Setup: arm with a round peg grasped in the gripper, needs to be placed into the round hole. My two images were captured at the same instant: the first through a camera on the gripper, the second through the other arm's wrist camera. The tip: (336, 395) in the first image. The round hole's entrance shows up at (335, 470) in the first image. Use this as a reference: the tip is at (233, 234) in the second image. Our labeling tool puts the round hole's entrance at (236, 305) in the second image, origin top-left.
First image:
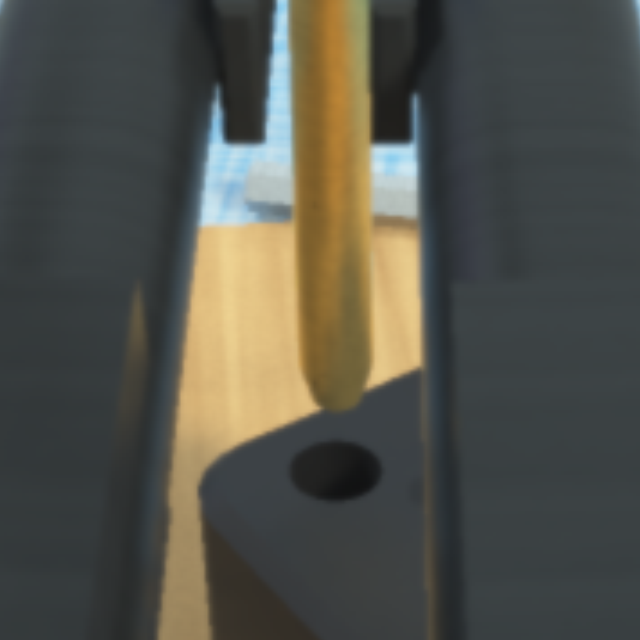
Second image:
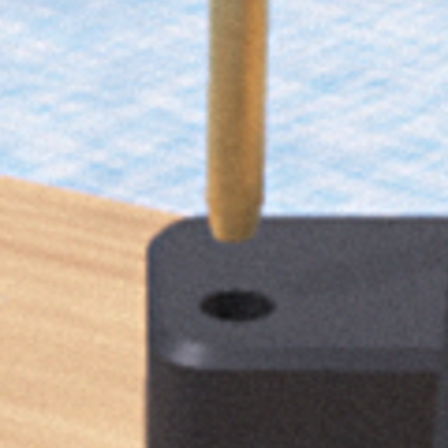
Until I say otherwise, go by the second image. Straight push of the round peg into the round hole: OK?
Yes. It's lined up and straight, so guide it straight in.
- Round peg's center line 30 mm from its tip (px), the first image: (330, 53)
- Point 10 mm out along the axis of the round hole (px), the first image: (333, 373)
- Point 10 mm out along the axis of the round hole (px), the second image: (239, 209)
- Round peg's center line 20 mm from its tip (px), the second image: (238, 33)
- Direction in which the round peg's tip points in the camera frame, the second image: [0.01, 0.90, 0.43]
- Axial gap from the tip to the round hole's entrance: 7.2 mm
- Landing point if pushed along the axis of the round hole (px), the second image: (232, 303)
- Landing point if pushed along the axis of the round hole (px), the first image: (337, 465)
